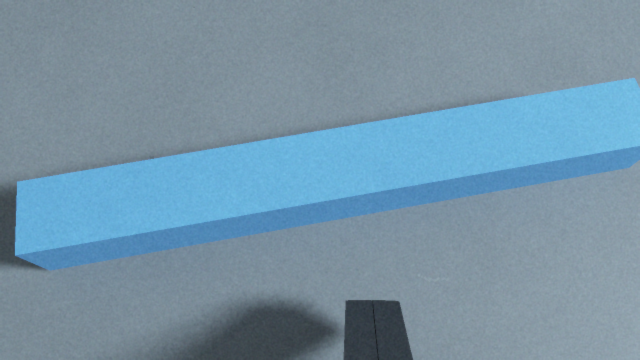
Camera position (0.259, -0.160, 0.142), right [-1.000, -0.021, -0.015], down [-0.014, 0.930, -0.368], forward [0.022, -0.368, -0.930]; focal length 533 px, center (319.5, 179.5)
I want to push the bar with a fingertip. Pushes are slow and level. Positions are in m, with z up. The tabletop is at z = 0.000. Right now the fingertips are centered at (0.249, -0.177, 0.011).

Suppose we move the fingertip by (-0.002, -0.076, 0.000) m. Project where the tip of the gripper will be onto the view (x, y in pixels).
(373, 47)

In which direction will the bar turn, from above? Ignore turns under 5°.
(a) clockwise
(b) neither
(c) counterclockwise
c
